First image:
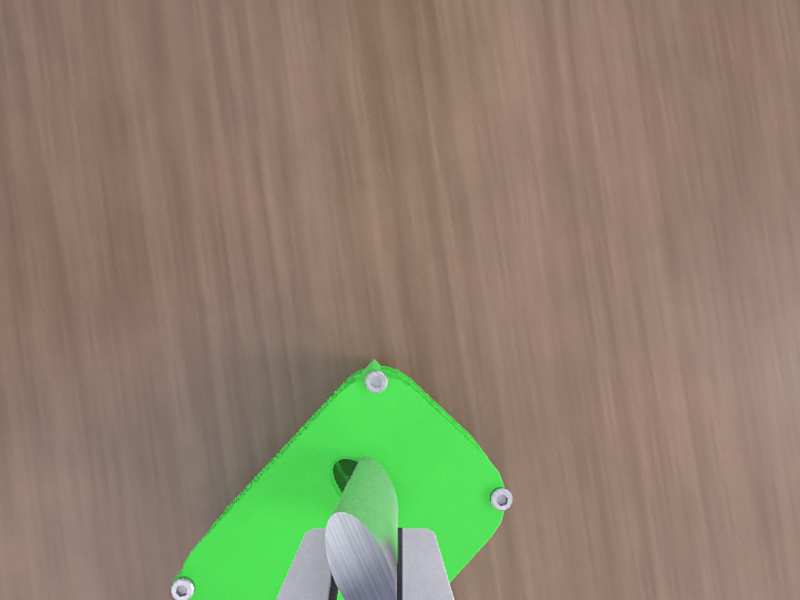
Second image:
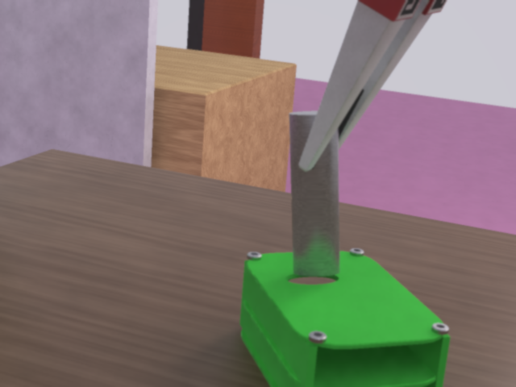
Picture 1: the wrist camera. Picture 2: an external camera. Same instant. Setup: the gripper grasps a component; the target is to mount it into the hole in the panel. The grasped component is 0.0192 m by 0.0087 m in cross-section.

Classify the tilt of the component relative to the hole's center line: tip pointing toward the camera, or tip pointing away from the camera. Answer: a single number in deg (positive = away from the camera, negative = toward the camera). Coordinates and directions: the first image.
6
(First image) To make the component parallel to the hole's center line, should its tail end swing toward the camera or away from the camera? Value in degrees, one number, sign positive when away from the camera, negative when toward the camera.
6
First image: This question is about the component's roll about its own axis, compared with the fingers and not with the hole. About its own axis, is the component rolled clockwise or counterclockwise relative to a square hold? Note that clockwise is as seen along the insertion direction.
Counterclockwise
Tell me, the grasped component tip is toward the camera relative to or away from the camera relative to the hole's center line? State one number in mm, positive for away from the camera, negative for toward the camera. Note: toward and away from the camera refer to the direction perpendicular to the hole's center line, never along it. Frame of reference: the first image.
-0.6
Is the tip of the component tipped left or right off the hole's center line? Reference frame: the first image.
Right
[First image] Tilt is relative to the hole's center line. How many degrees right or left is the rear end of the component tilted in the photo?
2° left.
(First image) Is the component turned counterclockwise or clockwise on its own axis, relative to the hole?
Clockwise
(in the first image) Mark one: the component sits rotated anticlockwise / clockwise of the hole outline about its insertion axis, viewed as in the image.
clockwise
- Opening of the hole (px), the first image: [362, 489]
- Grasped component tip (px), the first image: [377, 489]
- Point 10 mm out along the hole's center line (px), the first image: [361, 500]
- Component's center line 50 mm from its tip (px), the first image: [366, 540]
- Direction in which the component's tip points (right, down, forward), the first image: [0.00, 0.14, 0.99]
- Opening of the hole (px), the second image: [312, 278]
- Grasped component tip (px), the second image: [316, 272]
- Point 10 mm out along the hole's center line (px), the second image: [314, 255]
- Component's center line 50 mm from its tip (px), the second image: [314, 153]
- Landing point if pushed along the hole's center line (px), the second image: [316, 275]
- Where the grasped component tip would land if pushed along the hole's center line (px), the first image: [377, 488]
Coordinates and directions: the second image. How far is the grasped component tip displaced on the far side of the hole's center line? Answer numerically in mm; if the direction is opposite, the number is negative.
3.8
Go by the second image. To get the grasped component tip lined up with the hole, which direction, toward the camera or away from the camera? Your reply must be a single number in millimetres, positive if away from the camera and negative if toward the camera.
-3.8
